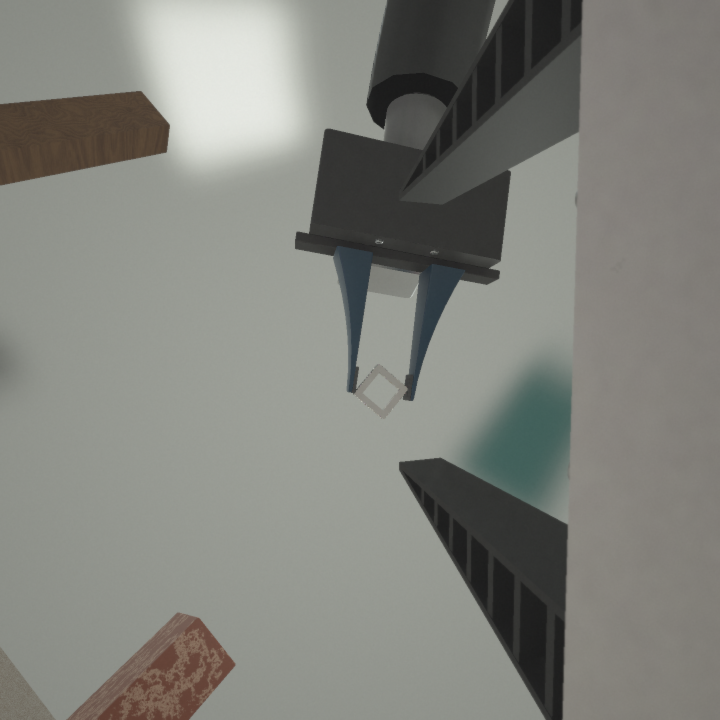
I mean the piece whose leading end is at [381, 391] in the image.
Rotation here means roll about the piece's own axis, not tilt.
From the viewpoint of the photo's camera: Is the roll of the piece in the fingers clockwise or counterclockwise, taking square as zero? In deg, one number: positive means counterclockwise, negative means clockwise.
-32
